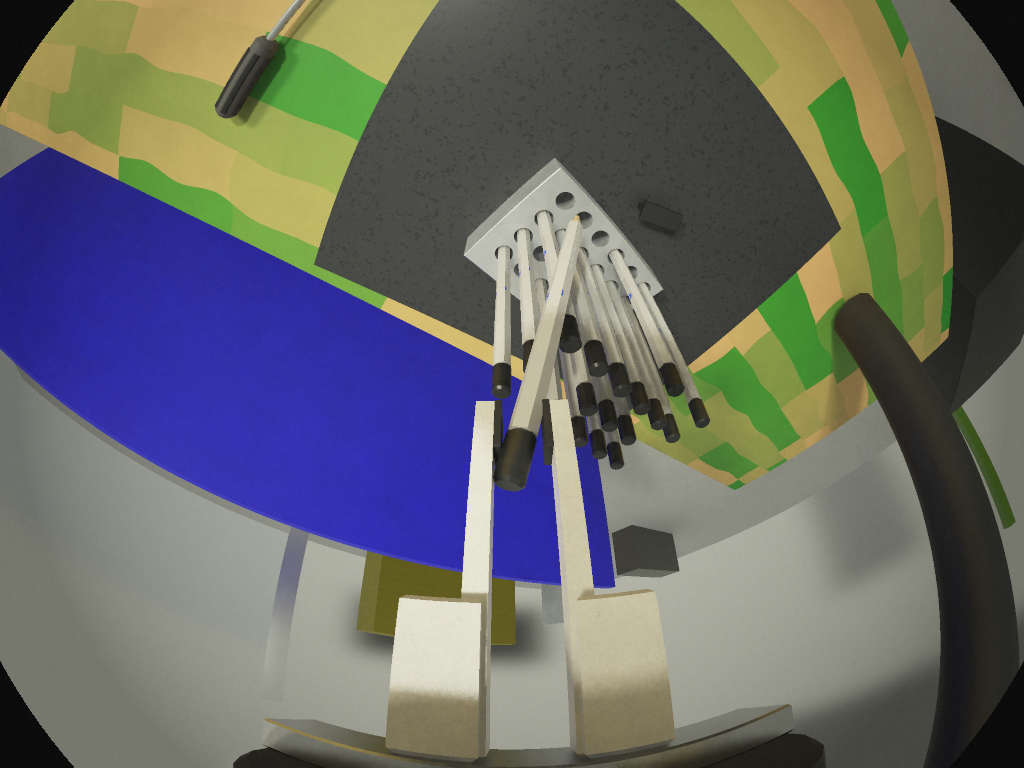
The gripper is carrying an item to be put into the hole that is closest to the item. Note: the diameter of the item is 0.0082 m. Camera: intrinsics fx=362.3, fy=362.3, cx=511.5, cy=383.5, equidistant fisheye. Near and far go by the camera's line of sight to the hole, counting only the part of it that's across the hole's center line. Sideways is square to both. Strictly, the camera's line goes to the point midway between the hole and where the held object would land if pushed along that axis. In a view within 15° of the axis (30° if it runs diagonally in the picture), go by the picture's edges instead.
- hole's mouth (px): [565, 201]
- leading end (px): [577, 214]
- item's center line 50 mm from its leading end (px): [566, 262]
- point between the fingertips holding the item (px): [521, 410]
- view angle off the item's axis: 24°
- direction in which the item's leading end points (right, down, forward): [0.24, -0.76, 0.60]
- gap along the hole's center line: 33.2 mm
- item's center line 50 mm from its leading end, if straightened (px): [597, 257]
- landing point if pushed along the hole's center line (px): [568, 195]
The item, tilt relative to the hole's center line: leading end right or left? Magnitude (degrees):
right, 15°
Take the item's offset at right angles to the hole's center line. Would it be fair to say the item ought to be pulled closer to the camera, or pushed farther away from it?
pushed
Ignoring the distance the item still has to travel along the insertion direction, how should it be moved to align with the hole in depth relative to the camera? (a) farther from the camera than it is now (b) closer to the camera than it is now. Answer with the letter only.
a
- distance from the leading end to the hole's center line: 4.1 mm
